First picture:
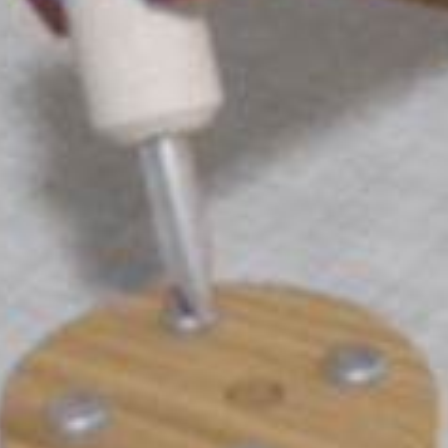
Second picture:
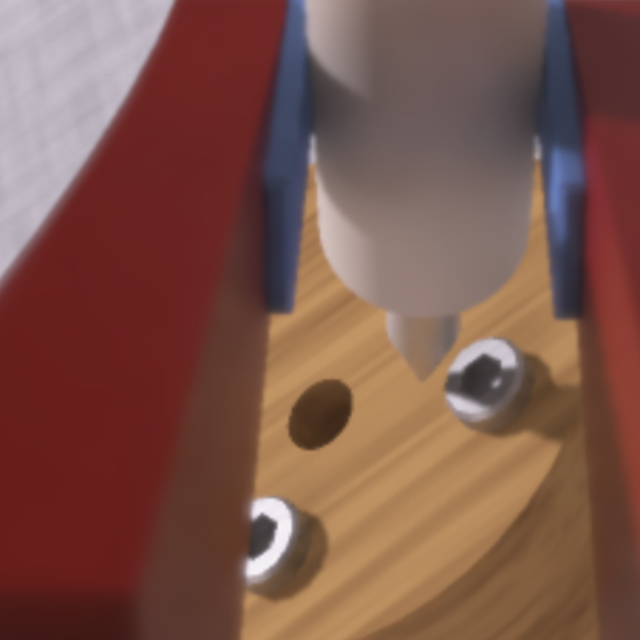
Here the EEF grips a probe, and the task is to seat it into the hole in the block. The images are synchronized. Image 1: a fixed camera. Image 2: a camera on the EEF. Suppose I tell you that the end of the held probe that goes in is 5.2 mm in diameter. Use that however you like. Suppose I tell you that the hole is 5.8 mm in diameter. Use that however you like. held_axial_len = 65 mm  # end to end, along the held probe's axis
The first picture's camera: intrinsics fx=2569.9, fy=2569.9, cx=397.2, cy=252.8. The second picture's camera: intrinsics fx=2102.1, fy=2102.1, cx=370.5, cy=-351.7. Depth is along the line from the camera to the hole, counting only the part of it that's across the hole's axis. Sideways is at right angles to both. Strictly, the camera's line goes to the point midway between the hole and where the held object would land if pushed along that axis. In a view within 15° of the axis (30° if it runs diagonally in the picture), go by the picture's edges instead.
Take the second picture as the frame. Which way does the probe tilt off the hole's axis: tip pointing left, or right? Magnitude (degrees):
18 degrees left

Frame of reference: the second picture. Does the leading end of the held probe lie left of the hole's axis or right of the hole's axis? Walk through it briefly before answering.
Tip at (422, 377), hole at (320, 414)
Gap along the axis ≈ 2.2 mm
Pushed straight in, it lands at (437, 392)
Its miss has a component of 98.5 px right
Scale that way ≈ 13.83 px/mm
Offset = 98.5 / 13.83 = 7.1 mm
Answer: Right

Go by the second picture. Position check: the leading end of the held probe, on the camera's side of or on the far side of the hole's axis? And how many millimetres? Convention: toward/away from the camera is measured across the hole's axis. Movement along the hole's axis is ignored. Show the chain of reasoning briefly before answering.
The second picture: tip at (422, 377), hole at (320, 414)
The first picture: tip at (205, 327), hole at (255, 393)
Let g be the gap along the axis, d the offset away from the second picture's camera, and s the offset to the right in the second picture
s ≈ 7.1 mm
In the second picture it looks -3.8 mm out along the axis: 0.71 g + 0.7 d - 0.02 s = -3.8
In the first picture it looks 7.0 mm out along the axis: 0.82 g - 0.55 d + 0.16 s = 7.0
Solving: g = 2.2 mm, d = -7.4 mm
Answer: 7.4 mm to the camera's side

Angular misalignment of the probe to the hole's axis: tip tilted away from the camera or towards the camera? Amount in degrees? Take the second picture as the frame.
26 degrees away

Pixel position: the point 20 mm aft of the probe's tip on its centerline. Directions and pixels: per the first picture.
(162, 136)

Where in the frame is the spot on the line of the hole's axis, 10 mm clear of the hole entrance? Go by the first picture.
(251, 309)

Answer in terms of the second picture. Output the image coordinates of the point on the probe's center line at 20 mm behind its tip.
(424, 236)

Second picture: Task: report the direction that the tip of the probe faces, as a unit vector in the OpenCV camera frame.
[0.01, 0.71, 0.70]

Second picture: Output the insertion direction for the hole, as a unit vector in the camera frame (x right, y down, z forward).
[0.51, 0.69, 0.51]

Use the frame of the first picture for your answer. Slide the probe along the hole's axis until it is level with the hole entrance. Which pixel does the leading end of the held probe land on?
(206, 345)
